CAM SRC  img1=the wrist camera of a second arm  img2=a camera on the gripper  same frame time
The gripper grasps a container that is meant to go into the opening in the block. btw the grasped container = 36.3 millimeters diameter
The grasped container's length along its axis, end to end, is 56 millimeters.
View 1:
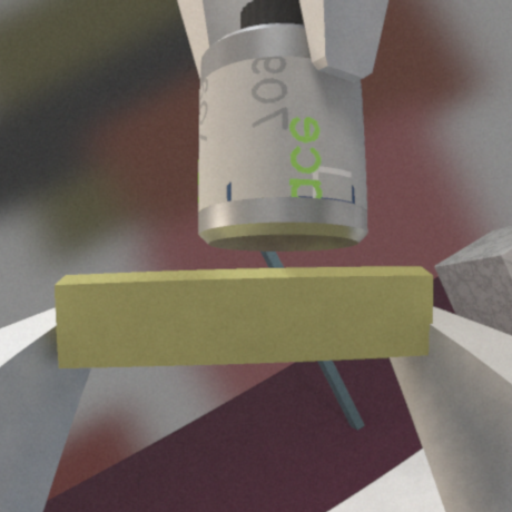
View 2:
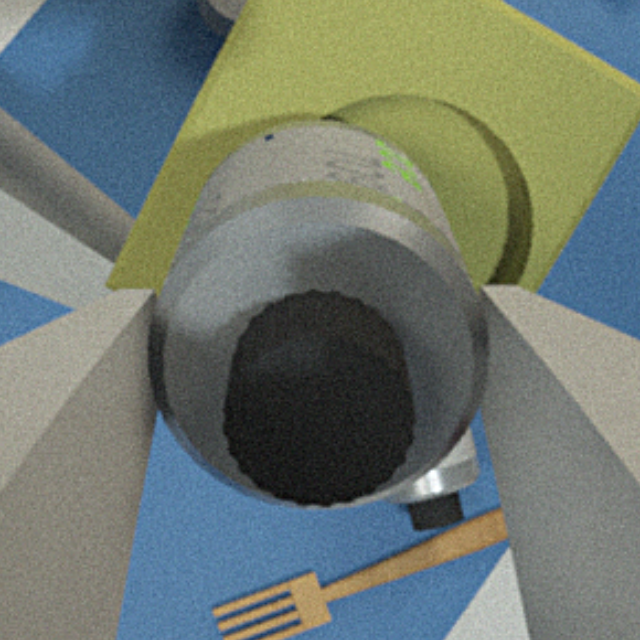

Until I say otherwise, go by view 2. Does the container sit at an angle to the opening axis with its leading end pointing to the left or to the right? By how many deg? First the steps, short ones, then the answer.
Leading end at [317, 242]
50 mm back along its center line: [318, 396]
If it were straight, that would be at [304, 377]
The difference has a component of 14.6 px to the right
At about 10.19 px/mm, that's 14.6 / 10.19 = 1.4 mm
Its rear end leans asin(1.4 / 50) = 2° that way, so its leading end points to the left
Answer: 2° left

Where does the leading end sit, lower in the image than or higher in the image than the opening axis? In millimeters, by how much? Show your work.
Leading end at [317, 242], opening at [399, 229]
Gap along the axis ≈ 5.7 mm
Pushed straight in, it lands at [318, 232]
Its miss has a component of 3.1 px toward the bottom of the picture
Scale that way ≈ 6.55 px/mm
Offset = 3.1 / 6.55 = 0.5 mm
Answer: 0.5 mm lower

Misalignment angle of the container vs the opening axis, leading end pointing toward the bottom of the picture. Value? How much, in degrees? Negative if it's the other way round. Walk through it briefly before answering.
Leading end at [317, 242]
50 mm back along its center line: [318, 396]
If it were straight, that would be at [304, 377]
The difference has a component of 19.2 px toward the bottom of the picture
At about 9.37 px/mm, that's 19.2 / 9.37 = 2.0 mm
Its rear end leans asin(2.0 / 50) = 2° that way, so its leading end points toward the top of the picture
Answer: -2

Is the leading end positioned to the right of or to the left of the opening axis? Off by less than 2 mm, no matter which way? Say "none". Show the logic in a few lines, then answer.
Leading end at [317, 242], opening at [399, 229]
Gap along the axis ≈ 5.7 mm
Pushed straight in, it lands at [318, 232]
Its miss has a component of 80.8 px to the left
Scale that way ≈ 6.78 px/mm
Offset = 80.8 / 6.78 = 11.9 mm
Answer: left
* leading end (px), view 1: [283, 244]
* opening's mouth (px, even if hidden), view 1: [252, 271]
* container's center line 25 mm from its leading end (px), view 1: [281, 133]
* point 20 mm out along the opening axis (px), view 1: [250, 187]
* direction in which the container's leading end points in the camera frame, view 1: [0.01, 1.00, 0.03]
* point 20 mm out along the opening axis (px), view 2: [406, 268]
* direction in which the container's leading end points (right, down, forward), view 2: [-0.02, -0.38, 0.93]
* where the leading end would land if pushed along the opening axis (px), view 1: [284, 270]
